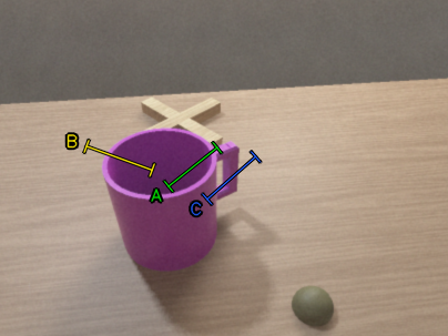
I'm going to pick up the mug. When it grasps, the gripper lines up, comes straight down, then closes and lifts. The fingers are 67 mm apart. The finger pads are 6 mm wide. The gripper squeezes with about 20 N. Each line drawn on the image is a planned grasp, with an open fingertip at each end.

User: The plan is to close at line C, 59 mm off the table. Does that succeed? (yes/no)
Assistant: no
